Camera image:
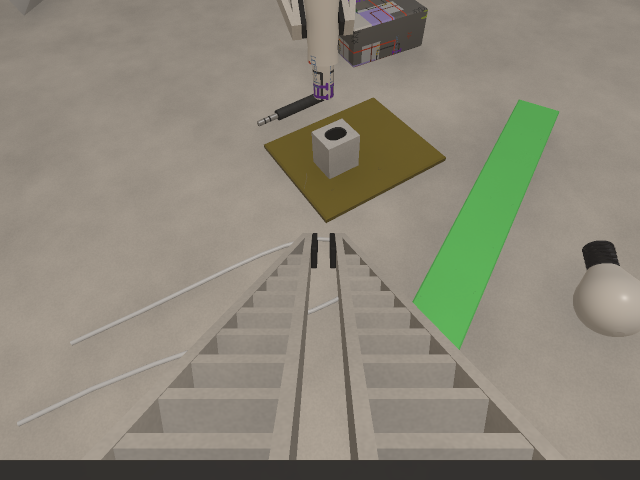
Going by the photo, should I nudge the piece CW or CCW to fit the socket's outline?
Nudge it 39° CCW.

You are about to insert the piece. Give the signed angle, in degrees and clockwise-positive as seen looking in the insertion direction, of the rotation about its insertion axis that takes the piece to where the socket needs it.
-39°

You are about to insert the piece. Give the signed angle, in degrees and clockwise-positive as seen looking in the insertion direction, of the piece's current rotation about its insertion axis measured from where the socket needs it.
+39°

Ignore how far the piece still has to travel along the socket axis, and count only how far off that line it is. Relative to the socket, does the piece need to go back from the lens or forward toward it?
Forward toward the lens, 10.3 mm.

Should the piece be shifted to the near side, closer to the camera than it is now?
Yes

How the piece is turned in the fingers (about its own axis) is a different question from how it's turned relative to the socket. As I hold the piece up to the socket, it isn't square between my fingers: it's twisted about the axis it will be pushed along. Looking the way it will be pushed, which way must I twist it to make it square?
Counterclockwise

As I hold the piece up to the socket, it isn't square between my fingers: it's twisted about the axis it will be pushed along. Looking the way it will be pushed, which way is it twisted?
Clockwise

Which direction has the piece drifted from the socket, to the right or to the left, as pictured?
It has drifted to the left.

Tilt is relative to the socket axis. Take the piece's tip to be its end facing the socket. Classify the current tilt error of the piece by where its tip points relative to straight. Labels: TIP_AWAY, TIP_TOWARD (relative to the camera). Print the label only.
TIP_TOWARD

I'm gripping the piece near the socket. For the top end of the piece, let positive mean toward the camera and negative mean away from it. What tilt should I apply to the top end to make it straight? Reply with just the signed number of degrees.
2
